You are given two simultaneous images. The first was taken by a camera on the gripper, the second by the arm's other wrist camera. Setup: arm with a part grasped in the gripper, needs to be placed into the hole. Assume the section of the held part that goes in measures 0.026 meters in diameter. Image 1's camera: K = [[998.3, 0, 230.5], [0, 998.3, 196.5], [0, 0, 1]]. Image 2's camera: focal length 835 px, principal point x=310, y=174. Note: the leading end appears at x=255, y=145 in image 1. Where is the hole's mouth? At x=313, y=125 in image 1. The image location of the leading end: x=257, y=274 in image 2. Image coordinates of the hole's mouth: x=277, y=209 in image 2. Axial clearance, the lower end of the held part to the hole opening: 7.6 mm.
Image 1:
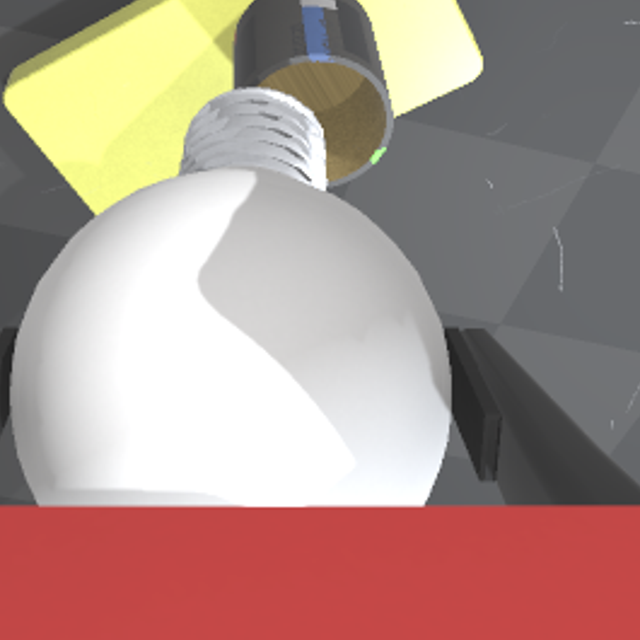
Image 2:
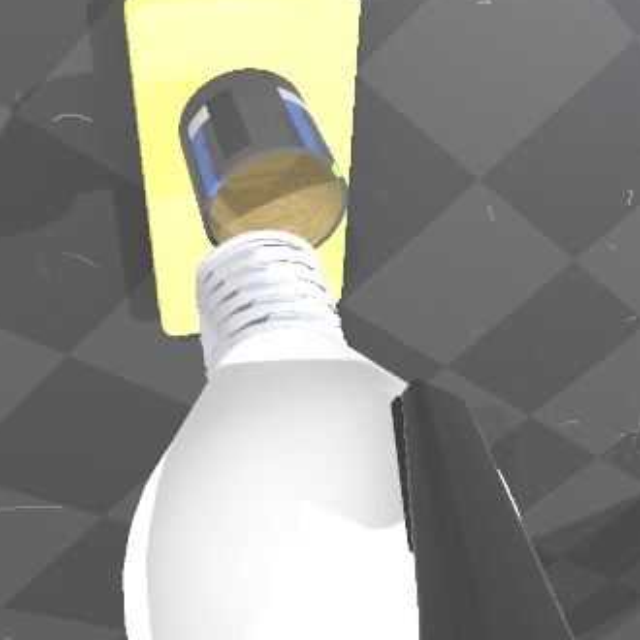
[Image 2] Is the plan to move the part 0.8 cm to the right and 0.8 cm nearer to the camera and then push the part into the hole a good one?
No. Swing the part's rear end 4° to the right and 2° nearer to the camera, pivoting on its leading end. Then make that move, and push it straight in.

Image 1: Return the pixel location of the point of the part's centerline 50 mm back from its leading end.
x=236, y=336

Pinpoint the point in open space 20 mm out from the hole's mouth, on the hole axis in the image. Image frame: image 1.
x=321, y=188

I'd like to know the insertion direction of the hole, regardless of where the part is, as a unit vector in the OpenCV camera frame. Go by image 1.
[0.00, -0.60, 0.80]

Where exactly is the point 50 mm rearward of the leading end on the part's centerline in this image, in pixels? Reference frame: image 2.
x=312, y=508

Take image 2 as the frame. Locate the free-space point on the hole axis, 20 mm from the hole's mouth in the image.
x=304, y=276

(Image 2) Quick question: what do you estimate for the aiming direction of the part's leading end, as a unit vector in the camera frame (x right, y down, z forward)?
[-0.21, -0.62, 0.75]

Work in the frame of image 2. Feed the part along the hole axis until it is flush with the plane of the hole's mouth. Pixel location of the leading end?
x=249, y=249

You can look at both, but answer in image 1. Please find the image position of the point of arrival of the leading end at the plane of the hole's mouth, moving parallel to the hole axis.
x=254, y=123

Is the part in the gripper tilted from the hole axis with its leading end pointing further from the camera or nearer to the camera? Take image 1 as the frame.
further

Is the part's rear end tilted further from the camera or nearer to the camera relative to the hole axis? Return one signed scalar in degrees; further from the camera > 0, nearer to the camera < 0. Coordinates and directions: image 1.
-2
